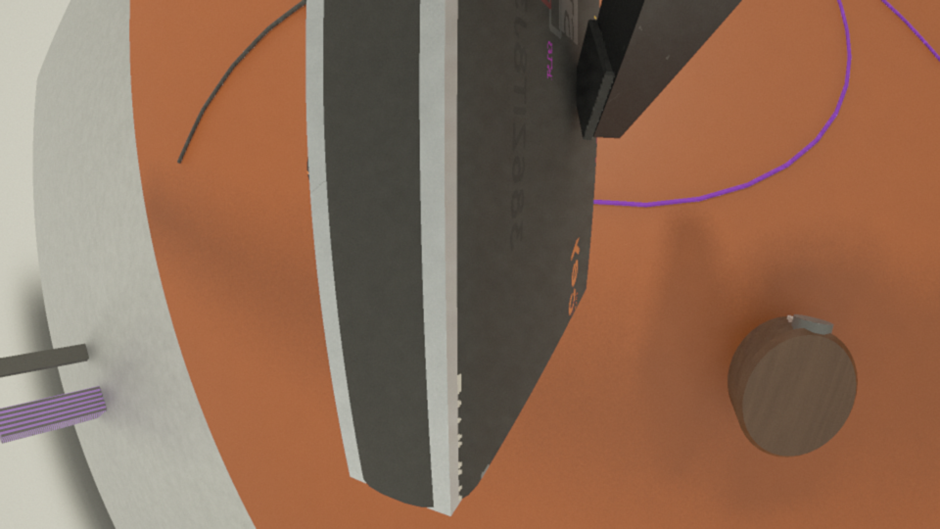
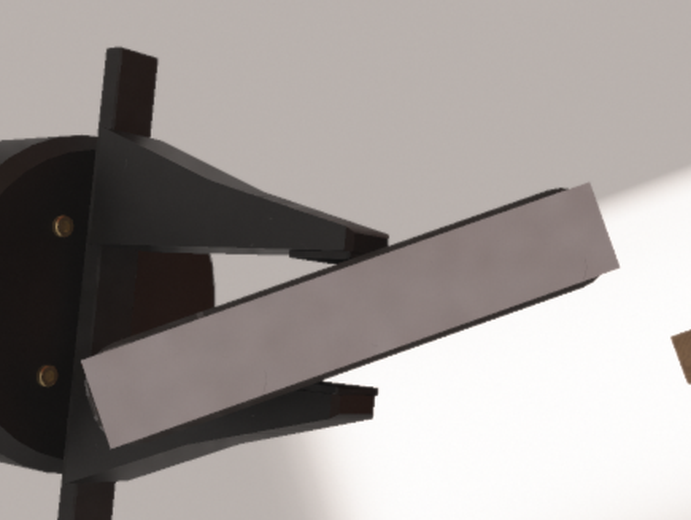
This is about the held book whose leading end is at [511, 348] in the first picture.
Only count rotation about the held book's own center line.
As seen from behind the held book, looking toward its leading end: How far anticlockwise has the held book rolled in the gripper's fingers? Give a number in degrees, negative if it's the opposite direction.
-24
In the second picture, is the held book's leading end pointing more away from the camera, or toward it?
toward
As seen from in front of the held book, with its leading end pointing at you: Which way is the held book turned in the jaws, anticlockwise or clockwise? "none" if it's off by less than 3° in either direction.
anticlockwise
